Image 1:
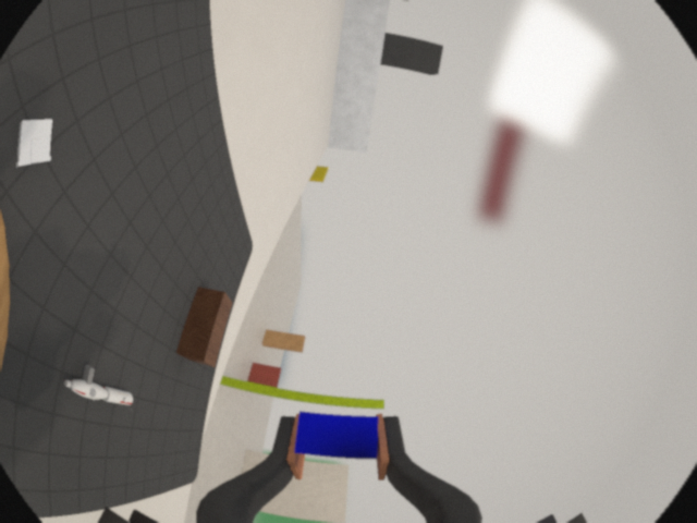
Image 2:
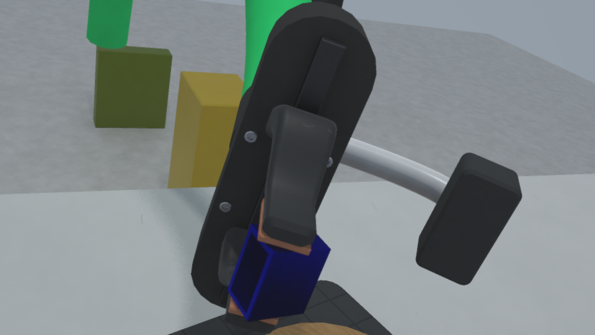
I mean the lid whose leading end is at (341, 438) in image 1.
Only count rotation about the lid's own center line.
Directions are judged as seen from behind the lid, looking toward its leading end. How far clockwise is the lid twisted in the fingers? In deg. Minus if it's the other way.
+4
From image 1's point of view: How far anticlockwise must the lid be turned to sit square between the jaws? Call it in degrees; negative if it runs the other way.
+4
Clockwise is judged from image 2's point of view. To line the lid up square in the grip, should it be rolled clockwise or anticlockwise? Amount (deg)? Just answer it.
clockwise, 4°
